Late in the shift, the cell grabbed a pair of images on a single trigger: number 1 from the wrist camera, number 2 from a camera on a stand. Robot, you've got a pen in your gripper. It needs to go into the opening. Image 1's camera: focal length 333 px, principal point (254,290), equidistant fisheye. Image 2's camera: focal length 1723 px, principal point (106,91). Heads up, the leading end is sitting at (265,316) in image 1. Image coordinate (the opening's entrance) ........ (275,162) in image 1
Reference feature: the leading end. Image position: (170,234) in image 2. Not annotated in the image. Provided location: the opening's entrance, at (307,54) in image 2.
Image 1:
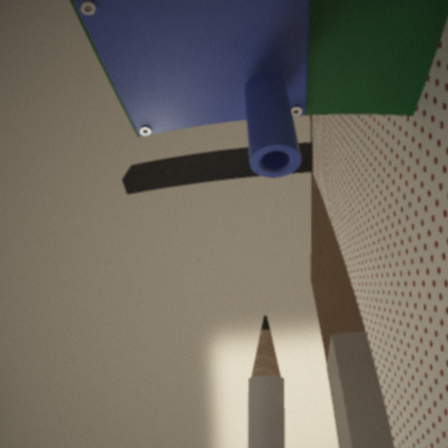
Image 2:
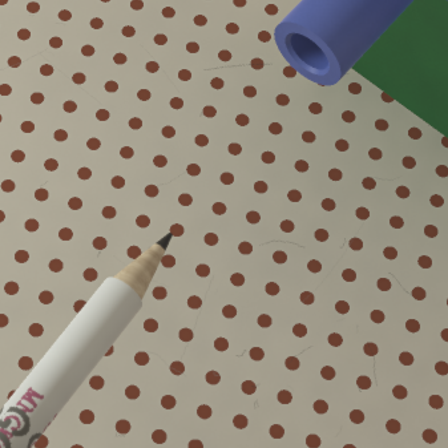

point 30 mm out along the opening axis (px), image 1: (283,229)
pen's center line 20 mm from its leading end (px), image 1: (266,386)
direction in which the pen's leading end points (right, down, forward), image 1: [0.00, -0.92, 0.40]
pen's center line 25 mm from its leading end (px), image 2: (104,317)
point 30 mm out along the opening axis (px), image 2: (228,136)
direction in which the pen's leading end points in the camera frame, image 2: [0.58, -0.67, 0.47]
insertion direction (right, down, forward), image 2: [0.65, -0.65, 0.40]
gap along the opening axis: 61.3 mm
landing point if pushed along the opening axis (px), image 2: (338,55)
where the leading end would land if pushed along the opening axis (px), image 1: (252,150)
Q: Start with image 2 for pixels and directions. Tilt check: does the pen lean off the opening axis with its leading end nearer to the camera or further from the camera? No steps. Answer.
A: further
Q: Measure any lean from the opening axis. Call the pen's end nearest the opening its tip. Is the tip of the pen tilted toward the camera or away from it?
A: away
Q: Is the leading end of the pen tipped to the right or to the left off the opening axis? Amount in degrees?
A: 4° left
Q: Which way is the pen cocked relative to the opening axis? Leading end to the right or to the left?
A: left
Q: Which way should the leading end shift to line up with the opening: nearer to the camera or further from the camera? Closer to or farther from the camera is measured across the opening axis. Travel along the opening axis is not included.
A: further
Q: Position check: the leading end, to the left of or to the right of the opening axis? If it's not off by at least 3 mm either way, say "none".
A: right
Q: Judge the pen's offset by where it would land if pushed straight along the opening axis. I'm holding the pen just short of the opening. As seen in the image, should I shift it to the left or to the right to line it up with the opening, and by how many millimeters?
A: To the left, 5.5 mm
